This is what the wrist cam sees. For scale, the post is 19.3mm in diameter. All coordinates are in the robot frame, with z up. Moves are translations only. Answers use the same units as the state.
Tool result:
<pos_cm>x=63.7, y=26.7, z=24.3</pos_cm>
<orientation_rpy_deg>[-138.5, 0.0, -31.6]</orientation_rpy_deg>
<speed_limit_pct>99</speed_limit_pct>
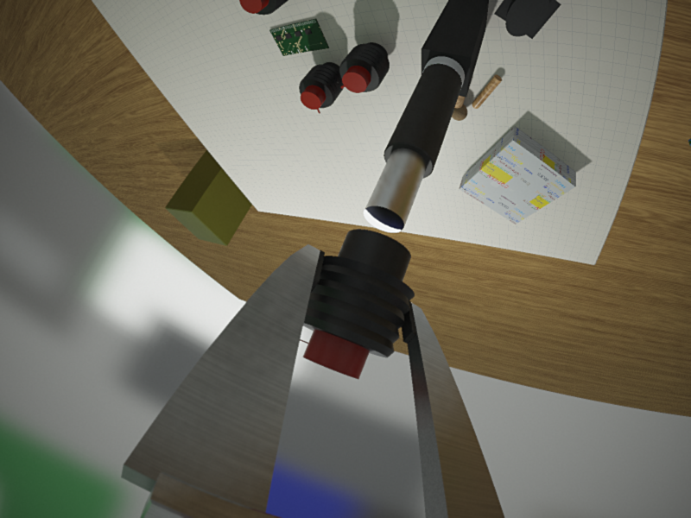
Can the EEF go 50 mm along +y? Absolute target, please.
x=63.7, y=31.7, z=24.3
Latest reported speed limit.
99%
